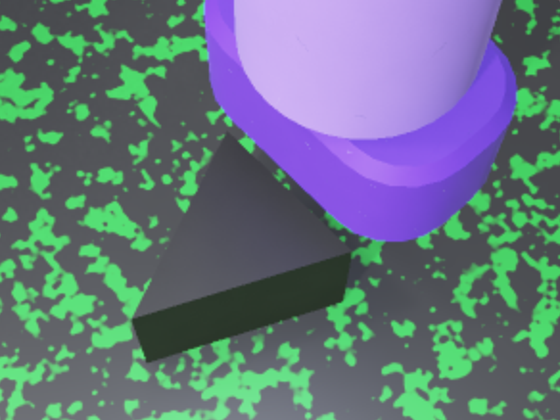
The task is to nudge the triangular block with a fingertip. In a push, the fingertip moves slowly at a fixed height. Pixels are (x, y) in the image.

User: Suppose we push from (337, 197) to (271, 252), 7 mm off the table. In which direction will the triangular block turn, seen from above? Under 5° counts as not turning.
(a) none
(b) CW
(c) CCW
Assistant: a
